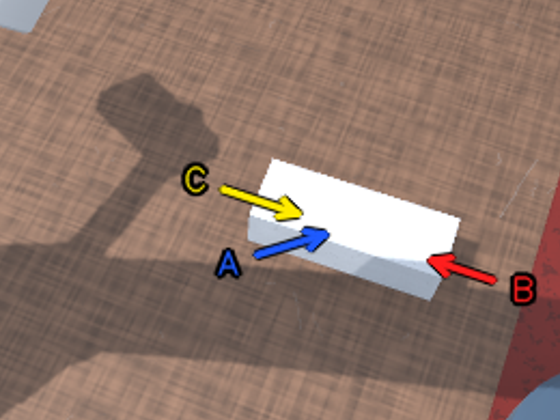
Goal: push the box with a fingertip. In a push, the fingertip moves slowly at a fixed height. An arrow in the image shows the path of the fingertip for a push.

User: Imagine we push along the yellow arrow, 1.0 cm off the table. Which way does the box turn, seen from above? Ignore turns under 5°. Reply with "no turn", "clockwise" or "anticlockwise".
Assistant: no turn
